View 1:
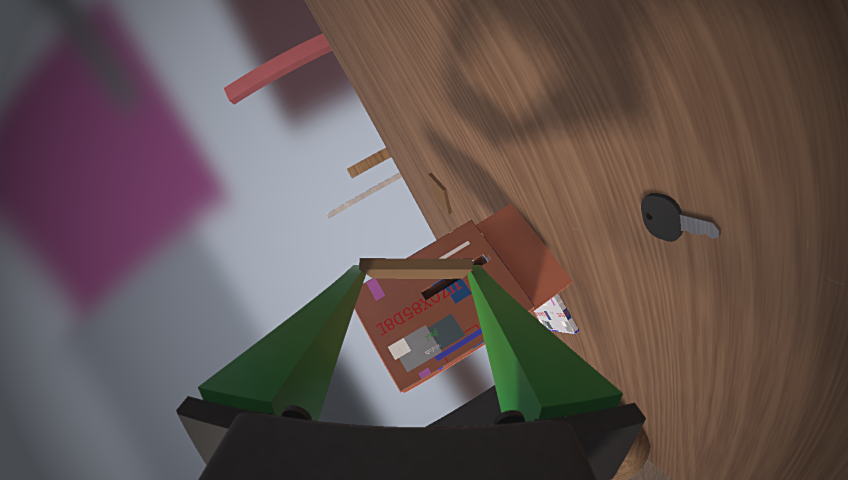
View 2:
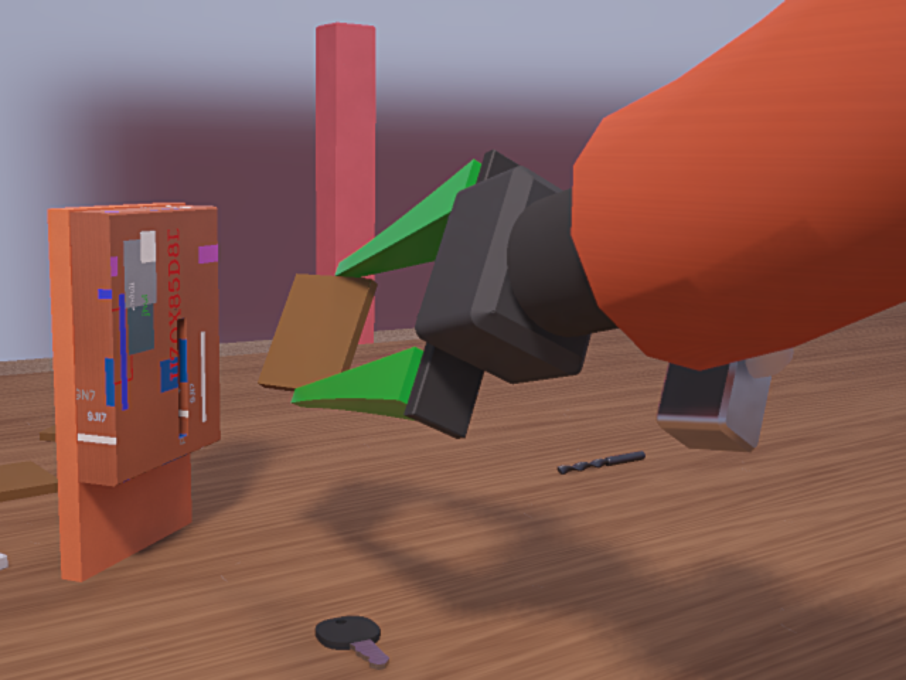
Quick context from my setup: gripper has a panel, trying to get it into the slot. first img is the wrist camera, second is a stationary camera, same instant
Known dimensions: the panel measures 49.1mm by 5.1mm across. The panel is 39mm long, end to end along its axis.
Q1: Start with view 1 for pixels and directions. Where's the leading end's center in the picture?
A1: [417, 274]
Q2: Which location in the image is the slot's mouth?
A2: [454, 277]
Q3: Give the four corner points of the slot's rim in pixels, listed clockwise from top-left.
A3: [421, 292], [482, 254], [487, 261], [425, 300]
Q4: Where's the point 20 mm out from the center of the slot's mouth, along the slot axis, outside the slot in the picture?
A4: [454, 267]
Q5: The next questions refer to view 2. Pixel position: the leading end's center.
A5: [280, 330]
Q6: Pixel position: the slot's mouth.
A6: [182, 378]
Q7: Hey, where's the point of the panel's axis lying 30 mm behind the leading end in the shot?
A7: [338, 335]
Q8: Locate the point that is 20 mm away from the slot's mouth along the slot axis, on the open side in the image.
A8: [224, 381]
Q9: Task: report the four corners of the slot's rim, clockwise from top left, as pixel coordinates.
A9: [177, 320], [185, 318], [187, 434], [179, 437]
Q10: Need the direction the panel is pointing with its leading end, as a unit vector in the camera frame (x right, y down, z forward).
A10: [-0.85, -0.08, 0.52]
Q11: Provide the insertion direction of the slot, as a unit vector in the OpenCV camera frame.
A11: [-0.95, -0.07, 0.31]
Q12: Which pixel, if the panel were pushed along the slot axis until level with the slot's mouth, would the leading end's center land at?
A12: [181, 322]
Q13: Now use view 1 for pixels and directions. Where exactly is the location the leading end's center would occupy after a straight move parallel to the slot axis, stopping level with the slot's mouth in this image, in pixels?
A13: [425, 295]
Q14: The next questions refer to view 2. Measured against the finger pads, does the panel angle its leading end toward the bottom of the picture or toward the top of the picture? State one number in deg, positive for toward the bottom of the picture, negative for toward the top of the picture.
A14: 0
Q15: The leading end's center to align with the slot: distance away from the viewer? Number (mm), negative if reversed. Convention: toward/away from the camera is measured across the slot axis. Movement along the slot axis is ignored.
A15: +4.9
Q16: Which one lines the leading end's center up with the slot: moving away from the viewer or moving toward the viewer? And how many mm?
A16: away, 4.9 mm
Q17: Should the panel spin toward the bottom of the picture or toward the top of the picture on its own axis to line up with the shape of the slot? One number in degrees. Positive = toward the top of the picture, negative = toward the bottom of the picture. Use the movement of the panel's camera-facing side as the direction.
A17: -31
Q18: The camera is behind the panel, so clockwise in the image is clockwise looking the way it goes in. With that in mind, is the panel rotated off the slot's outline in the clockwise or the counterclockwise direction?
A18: It's rotated off in the clockwise direction.
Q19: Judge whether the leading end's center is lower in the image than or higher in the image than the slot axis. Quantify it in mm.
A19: higher, 23.3 mm
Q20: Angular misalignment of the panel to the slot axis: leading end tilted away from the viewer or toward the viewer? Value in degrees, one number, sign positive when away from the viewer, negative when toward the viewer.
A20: +13
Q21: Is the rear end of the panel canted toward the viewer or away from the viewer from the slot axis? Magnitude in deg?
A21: toward, 13°
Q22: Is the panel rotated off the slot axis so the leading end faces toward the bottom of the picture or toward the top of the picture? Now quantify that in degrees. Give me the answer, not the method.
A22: up, 1°
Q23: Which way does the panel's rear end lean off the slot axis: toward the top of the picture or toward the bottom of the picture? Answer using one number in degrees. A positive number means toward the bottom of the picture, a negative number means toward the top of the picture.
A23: +1
